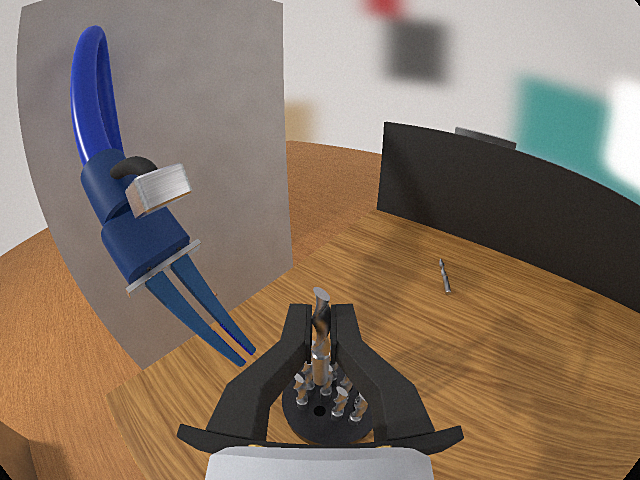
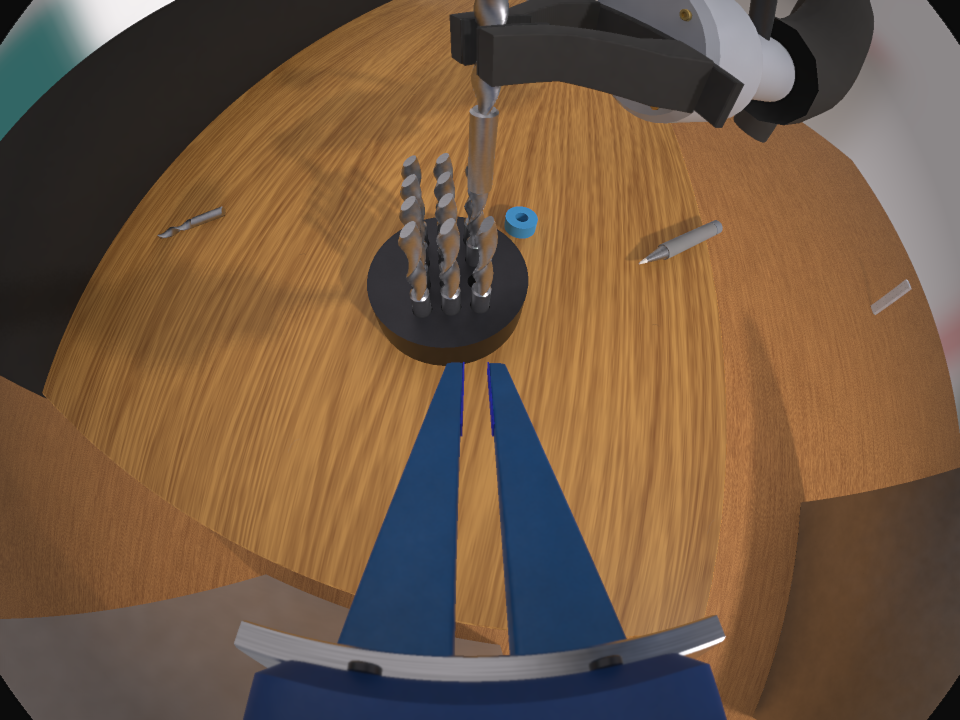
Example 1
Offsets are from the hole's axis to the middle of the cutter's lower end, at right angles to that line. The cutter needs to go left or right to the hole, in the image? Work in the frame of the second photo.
Right
